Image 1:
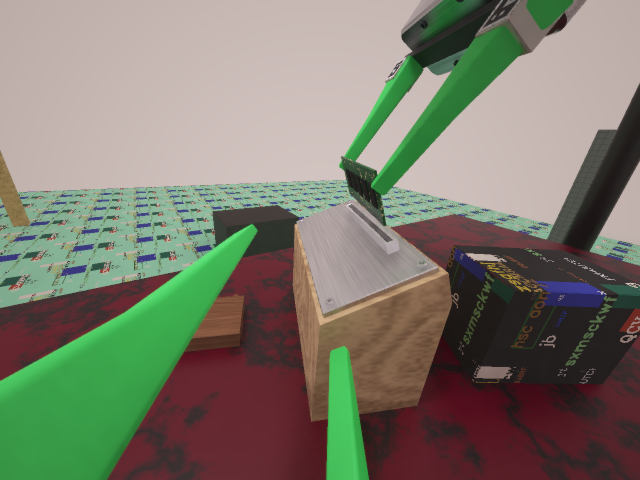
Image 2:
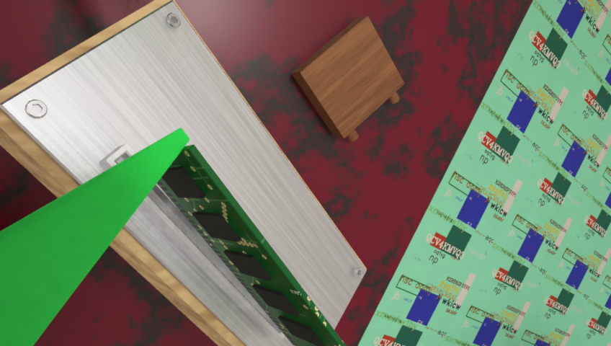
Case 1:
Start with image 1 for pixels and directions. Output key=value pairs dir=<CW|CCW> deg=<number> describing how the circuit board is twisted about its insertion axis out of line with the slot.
dir=CW deg=2.7

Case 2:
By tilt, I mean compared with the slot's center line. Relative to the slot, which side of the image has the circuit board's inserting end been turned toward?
Left

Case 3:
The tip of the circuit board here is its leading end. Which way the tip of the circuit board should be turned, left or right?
It should be turned to the right.

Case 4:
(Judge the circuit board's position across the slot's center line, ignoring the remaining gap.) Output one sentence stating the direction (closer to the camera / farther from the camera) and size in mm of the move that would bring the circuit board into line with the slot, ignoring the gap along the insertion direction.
Move it 1.2 mm closer to the camera.

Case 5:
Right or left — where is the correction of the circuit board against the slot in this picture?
Left
